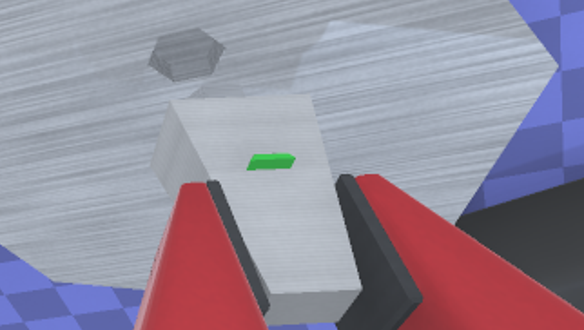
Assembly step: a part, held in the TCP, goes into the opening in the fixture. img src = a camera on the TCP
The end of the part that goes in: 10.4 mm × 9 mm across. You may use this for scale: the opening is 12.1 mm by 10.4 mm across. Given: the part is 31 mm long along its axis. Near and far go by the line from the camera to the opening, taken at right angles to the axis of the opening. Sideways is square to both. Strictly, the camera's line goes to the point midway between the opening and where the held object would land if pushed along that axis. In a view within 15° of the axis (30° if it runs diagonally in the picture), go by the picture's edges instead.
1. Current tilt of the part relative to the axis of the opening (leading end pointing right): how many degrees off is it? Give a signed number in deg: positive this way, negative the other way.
-7.0
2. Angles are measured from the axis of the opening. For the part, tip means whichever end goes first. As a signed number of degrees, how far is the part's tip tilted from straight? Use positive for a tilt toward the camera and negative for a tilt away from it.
+6.8°
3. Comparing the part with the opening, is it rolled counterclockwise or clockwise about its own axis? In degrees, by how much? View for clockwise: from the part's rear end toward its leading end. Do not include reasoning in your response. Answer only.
Clockwise, 23.3°
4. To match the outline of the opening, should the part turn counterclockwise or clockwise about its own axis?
Counterclockwise
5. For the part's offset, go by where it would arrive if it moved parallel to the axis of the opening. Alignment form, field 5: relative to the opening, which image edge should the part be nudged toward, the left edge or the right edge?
Left edge
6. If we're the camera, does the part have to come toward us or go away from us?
toward us
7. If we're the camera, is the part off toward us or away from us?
away from us
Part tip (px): (213, 102)
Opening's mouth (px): (186, 56)
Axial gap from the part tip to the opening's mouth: 10 mm
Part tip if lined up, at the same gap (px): (197, 100)
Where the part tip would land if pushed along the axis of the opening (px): (200, 58)
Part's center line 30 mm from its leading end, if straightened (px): (265, 290)
